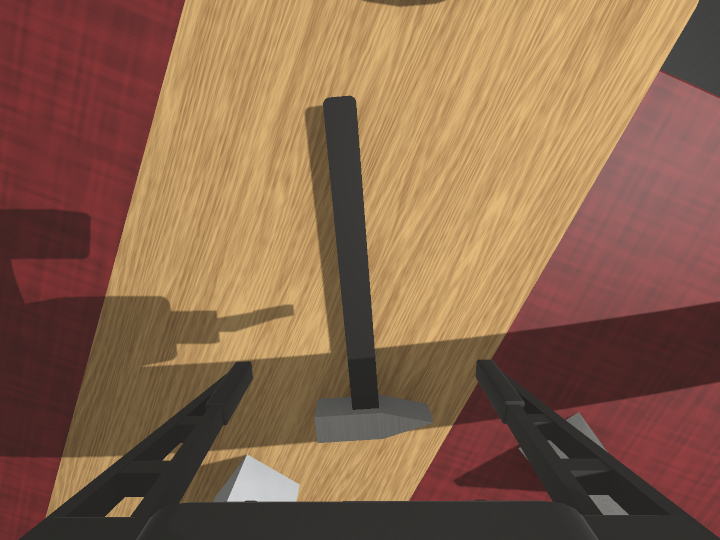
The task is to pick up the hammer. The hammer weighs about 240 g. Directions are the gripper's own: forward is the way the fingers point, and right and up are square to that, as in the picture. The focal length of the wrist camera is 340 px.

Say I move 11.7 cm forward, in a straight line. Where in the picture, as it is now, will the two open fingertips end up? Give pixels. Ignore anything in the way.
[305, 281] and [420, 280]

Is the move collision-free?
No
